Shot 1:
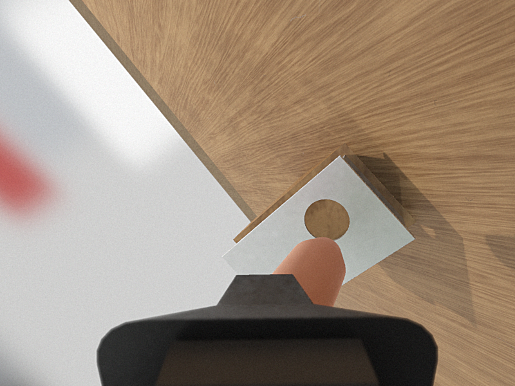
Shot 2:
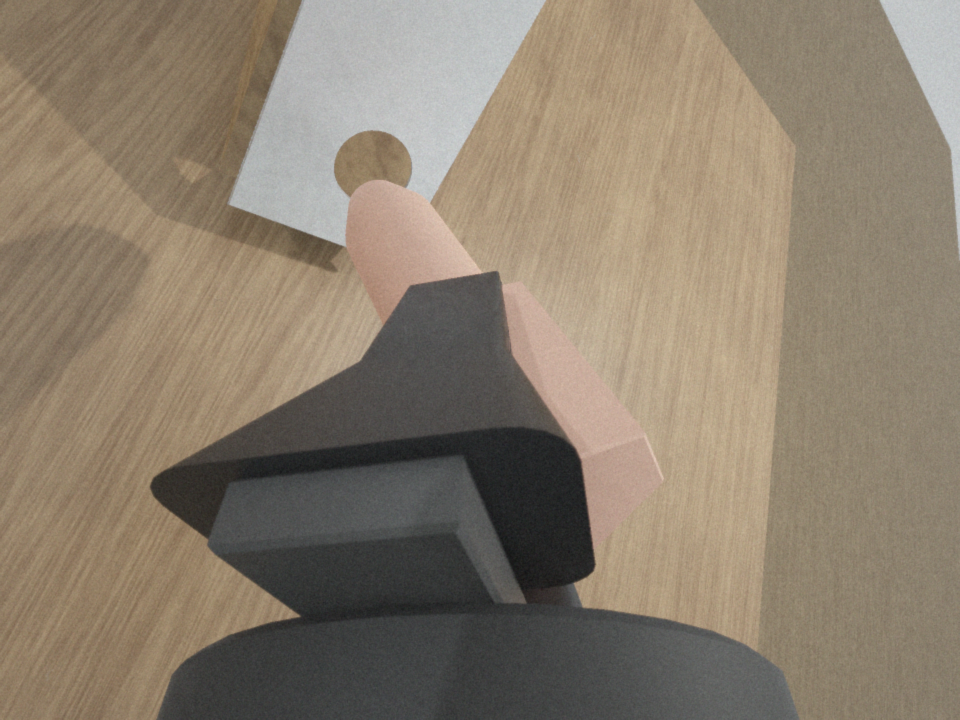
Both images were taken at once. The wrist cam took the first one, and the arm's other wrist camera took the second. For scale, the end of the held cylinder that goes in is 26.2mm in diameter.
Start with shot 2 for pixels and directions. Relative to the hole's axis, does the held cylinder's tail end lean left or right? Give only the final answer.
right
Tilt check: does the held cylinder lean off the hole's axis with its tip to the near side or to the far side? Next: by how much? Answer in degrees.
near side, 2°
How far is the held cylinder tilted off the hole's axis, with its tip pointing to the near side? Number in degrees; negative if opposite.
+2
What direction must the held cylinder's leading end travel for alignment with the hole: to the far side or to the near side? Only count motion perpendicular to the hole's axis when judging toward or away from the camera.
far side
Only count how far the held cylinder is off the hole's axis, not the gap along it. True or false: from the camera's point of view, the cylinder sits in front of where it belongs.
True
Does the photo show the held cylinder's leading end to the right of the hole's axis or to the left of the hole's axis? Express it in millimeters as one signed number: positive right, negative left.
-3
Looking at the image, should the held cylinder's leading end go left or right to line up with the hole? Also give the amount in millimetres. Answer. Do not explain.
right, 3 mm
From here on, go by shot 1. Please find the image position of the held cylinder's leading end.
[324, 253]
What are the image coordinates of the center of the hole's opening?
[326, 220]
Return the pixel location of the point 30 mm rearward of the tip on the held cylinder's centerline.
[307, 280]
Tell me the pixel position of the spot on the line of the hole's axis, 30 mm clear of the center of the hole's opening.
[318, 240]
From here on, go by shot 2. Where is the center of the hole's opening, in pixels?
[373, 169]
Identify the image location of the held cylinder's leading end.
[376, 207]
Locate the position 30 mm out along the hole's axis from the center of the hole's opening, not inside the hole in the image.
[391, 212]
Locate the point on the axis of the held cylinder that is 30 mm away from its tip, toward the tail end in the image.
[409, 261]
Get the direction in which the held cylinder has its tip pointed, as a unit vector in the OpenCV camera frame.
[-0.41, -0.65, 0.65]
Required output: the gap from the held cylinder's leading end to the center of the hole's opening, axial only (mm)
33 mm
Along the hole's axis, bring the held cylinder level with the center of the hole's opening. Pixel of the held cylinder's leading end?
[359, 160]
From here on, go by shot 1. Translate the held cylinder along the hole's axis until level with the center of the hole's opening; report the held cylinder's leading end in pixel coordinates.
[331, 228]
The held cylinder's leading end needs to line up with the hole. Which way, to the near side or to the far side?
near side
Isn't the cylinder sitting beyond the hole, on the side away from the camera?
Yes
